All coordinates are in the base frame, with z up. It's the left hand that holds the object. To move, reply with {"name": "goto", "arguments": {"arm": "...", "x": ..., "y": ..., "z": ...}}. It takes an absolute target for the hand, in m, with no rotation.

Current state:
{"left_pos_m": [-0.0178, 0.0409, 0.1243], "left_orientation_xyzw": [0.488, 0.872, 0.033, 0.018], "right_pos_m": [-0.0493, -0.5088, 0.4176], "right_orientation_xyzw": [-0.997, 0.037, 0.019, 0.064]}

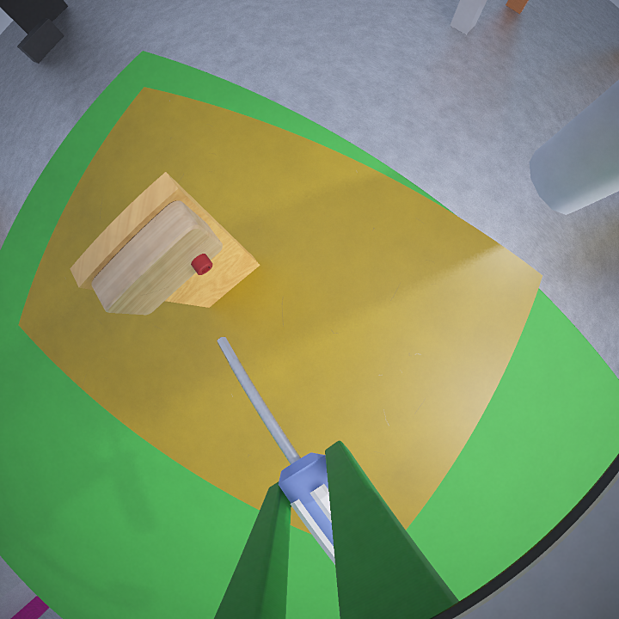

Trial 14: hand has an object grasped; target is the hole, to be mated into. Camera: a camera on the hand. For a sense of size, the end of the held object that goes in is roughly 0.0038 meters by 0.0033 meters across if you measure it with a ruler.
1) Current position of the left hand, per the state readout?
[-0.0178, 0.0409, 0.1243]

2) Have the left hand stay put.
{"name": "goto", "arguments": {"arm": "left", "x": -0.0178, "y": 0.0409, "z": 0.1243}}
